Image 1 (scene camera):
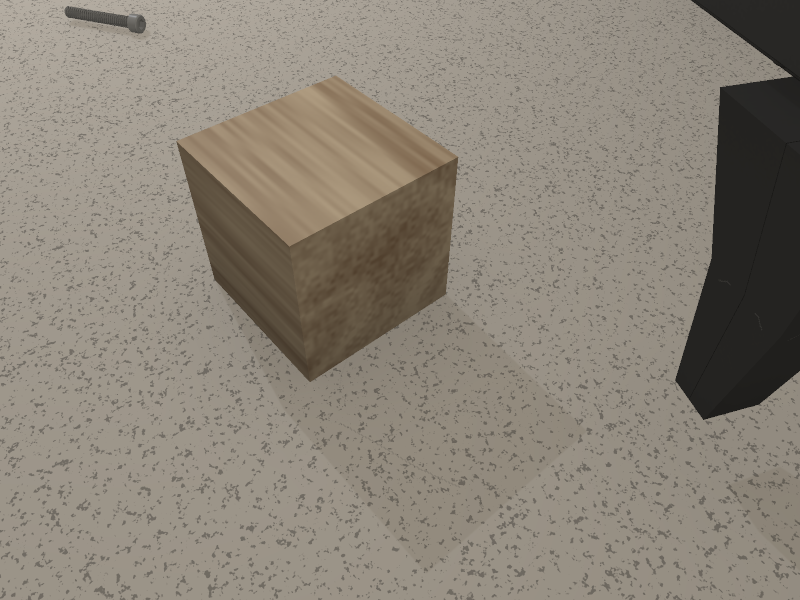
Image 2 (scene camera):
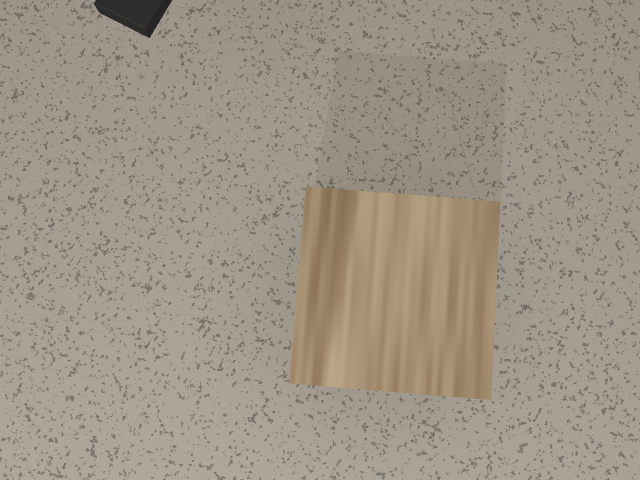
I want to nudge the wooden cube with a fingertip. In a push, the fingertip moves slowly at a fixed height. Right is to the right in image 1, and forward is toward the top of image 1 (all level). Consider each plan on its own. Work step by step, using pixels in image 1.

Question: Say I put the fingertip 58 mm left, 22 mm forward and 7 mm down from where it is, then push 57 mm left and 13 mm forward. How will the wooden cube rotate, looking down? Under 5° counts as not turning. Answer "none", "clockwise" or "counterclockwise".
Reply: Center of mass: (323, 224)
Path: (489, 343) to (302, 310)
Looking along the push, its line passes 23 mm left of the center of mass.
Pushing on the left turns it clockwise.
Answer: clockwise

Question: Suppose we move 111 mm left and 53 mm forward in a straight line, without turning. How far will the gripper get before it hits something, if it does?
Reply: Path of the gripper's tip: (714, 394) to (320, 255)
Height above the table: 19 mm to 19 mm
After 79 mm, a finger hits the wooden cube at (402, 185).
Answer: About 79 mm

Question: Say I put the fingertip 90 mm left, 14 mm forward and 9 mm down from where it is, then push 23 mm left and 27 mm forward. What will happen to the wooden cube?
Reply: Center of mass: (323, 224)
Path: (383, 370) to (313, 302)
Looking along the push, its line passes 13 mm left of the center of mass.
Pushing on the left turns it clockwise.
Answer: It slides, and turns clockwise by about 25° (seen from above).

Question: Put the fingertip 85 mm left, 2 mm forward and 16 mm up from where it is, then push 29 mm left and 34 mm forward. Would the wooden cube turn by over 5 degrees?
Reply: Center of mass: (323, 224)
Path: (399, 349) to (298, 255)
Looking along the push, its line passes 18 mm left of the center of mass.
Pushing on the left turns it clockwise.
Answer: Yes.

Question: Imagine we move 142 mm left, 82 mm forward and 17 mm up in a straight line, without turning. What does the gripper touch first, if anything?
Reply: Path of the gripper's tip: (714, 394) to (227, 155)
Height above the table: 19 mm to 37 mm
After 79 mm, a finger hits the wooden cube at (420, 175).
Answer: The wooden cube

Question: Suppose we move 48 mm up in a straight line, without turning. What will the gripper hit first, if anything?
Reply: Path of the gripper's tip: (714, 394) to (793, 269)
Height above the table: 19 mm to 68 mm
Nothing is in the way.
Answer: Nothing
